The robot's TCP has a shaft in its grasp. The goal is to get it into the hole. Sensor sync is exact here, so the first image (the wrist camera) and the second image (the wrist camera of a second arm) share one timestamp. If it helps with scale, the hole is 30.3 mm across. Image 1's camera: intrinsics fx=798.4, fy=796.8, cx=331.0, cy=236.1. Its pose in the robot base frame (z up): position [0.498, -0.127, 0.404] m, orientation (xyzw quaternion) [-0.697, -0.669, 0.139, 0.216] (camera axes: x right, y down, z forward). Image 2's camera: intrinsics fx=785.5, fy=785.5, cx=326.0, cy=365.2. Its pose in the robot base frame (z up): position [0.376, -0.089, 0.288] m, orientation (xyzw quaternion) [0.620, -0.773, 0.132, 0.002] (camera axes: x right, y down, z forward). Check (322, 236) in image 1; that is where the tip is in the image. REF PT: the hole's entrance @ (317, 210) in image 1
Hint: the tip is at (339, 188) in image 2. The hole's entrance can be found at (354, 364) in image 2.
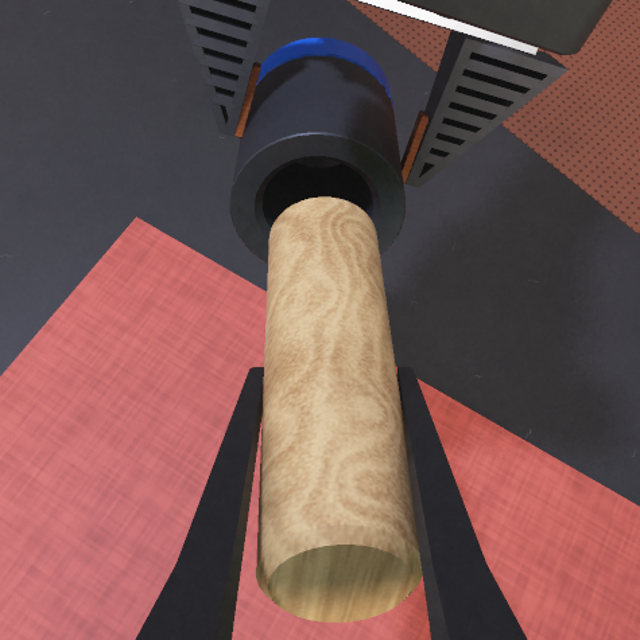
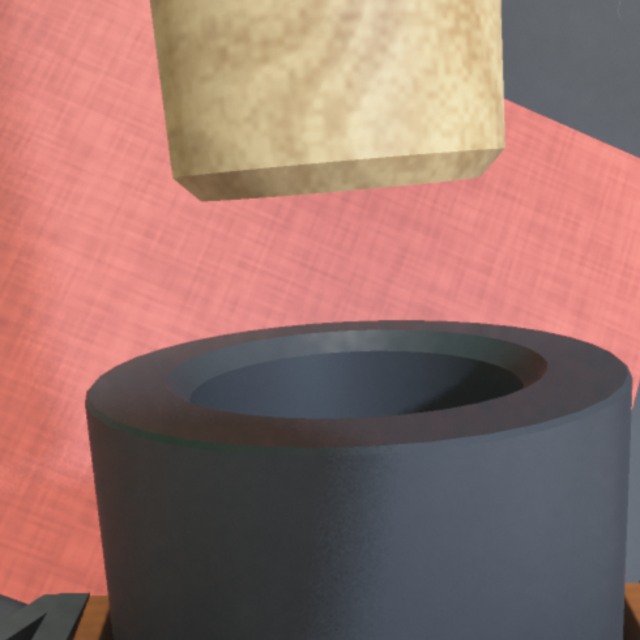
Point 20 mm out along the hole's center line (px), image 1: (316, 255)
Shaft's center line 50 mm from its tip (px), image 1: (330, 384)
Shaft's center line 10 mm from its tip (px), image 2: (329, 61)
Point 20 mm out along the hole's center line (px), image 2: (344, 137)
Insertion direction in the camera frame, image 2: [0.05, 0.97, 0.22]
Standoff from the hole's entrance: 16 mm
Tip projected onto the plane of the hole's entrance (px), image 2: (347, 372)
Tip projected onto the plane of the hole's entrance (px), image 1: (323, 201)

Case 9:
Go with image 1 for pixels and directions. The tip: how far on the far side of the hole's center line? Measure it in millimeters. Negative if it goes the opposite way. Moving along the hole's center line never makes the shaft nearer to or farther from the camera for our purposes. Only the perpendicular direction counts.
-3

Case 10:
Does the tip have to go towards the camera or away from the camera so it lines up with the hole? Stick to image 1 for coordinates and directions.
Away

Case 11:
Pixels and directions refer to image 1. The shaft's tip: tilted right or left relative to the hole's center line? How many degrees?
Left, 2°

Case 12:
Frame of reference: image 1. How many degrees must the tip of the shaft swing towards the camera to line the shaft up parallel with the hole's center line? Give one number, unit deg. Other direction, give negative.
0

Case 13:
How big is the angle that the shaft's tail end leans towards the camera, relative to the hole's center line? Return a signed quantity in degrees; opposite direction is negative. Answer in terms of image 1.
0

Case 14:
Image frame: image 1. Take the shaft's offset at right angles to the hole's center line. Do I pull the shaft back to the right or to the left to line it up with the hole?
left

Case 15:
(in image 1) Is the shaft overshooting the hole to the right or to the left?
right

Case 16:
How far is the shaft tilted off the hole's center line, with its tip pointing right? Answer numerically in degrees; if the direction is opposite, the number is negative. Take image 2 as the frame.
2
